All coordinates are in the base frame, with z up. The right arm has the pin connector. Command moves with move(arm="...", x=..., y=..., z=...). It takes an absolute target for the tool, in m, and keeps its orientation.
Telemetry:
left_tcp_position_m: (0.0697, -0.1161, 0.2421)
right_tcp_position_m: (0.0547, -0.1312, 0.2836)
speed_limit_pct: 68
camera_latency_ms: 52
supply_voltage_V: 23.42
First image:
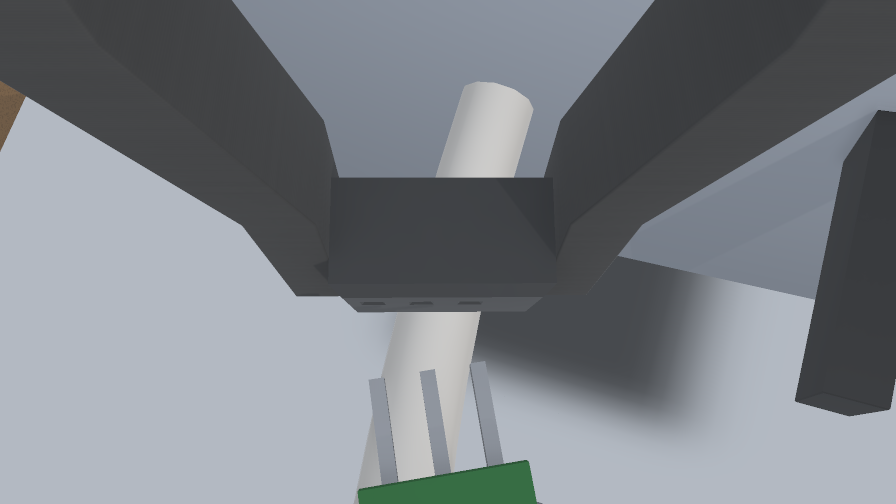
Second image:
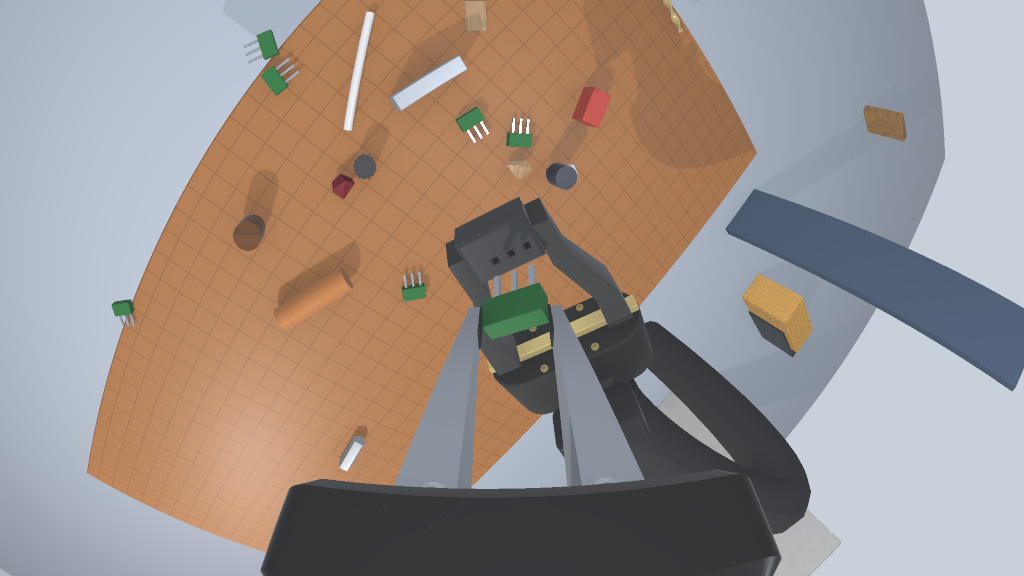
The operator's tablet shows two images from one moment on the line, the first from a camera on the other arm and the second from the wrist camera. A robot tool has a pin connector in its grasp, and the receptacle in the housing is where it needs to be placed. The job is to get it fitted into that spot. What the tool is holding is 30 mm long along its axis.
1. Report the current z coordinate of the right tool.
0.2836 m
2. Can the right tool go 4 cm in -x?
move(arm="right", x=0.0147, y=-0.1312, z=0.2836)
